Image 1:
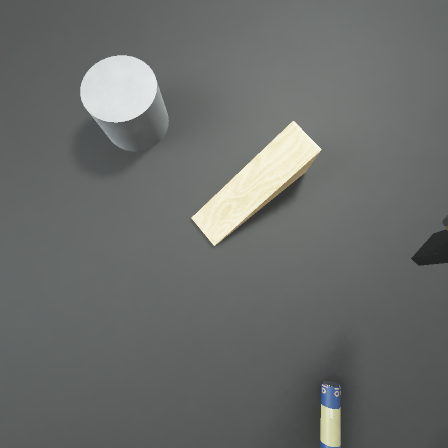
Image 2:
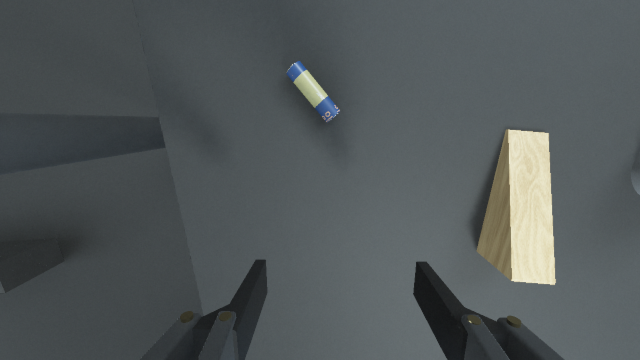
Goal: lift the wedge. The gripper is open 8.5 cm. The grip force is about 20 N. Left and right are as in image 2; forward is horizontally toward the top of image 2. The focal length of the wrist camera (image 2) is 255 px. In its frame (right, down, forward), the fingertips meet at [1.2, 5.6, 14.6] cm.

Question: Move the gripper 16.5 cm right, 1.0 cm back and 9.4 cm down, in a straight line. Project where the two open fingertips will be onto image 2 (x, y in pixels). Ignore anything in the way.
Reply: [464, 228] and [556, 229]

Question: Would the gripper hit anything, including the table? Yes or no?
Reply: Yes

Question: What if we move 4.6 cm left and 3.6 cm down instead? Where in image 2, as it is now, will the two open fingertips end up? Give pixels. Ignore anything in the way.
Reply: [213, 246] and [331, 247]

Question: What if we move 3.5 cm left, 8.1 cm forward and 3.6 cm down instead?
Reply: [219, 131] and [351, 131]
